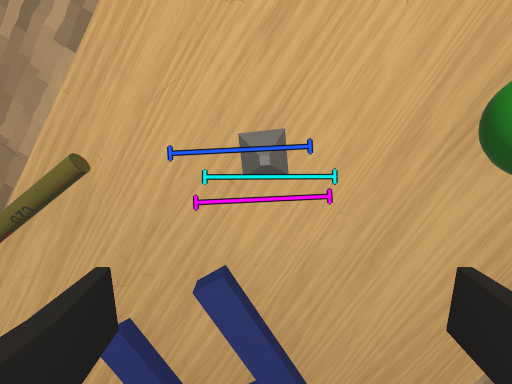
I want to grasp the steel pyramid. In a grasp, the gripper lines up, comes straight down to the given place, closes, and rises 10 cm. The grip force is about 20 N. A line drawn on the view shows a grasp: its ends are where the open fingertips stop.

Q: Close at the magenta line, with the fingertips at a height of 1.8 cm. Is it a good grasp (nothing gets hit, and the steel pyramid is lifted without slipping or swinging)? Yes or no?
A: No
